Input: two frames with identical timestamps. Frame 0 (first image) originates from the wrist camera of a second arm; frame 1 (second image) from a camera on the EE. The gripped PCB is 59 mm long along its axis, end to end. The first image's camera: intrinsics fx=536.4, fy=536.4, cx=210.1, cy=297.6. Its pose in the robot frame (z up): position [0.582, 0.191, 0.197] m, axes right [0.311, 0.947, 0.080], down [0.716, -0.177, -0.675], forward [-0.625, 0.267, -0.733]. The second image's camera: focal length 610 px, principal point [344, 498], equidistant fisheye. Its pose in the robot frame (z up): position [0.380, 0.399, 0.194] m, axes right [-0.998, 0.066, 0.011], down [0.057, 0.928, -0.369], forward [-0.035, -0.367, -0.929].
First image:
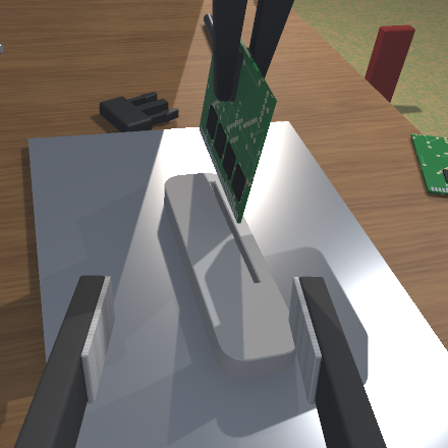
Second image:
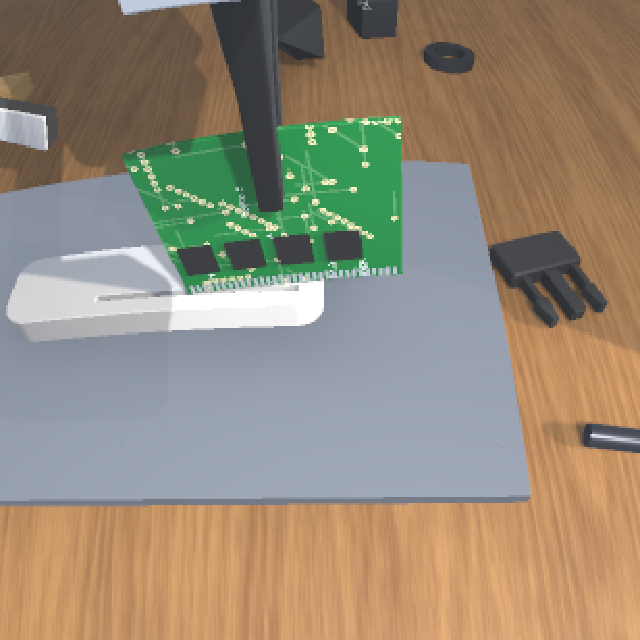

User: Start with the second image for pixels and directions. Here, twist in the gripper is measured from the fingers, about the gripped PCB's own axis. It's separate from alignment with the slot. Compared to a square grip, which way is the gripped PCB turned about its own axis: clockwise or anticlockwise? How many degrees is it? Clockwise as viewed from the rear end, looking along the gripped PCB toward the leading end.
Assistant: 0°
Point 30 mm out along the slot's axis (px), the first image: [241, 168]
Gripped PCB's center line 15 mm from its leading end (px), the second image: [285, 249]
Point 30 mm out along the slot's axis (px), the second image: [173, 223]
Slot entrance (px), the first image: [232, 227]
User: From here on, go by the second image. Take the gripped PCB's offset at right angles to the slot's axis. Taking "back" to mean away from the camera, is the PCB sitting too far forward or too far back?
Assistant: too far forward
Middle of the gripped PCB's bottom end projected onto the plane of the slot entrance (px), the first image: [217, 182]
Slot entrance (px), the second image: [192, 290]
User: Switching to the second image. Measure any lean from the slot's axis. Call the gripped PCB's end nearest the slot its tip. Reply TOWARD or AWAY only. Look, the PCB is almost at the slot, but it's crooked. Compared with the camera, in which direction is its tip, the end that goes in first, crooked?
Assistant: AWAY
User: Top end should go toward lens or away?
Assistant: away
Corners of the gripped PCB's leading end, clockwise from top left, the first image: [199, 131], [202, 131], [239, 221], [236, 221]
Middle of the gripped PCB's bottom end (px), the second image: [293, 280]
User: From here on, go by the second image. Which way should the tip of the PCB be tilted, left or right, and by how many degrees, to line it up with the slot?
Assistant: Left, 6 degrees
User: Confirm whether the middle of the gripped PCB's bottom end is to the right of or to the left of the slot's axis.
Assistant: Right
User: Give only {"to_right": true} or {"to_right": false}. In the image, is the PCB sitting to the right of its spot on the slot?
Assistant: {"to_right": true}
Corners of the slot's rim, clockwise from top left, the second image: [98, 295], [295, 283], [295, 289], [96, 300]
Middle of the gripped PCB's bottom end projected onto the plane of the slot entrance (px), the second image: [294, 291]
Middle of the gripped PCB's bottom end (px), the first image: [218, 173]
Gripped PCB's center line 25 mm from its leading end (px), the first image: [228, 127]
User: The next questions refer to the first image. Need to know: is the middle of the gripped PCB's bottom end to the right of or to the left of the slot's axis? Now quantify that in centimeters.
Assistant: 0.94 cm left
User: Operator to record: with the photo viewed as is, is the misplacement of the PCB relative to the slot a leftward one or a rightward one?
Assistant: Leftward
